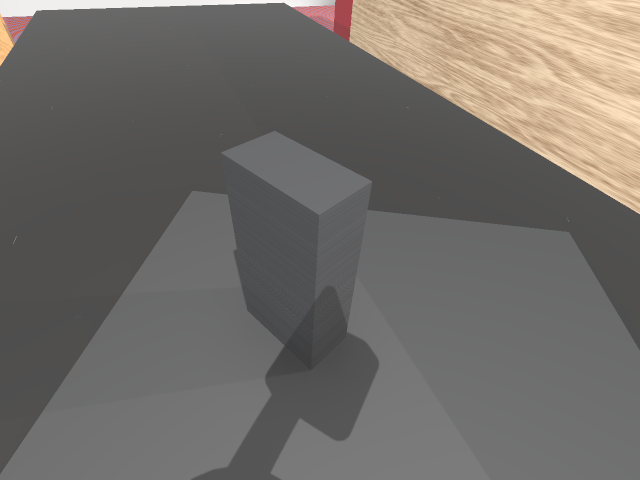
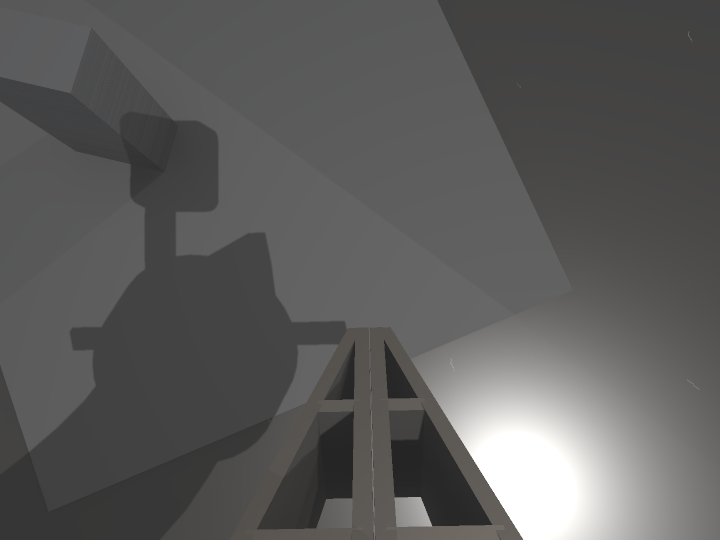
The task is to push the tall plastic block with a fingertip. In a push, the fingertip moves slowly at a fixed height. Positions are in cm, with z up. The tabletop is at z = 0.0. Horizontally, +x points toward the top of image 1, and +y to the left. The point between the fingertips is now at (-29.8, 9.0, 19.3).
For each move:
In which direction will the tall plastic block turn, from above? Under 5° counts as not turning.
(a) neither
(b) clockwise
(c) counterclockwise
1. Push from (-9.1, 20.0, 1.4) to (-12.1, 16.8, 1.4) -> c
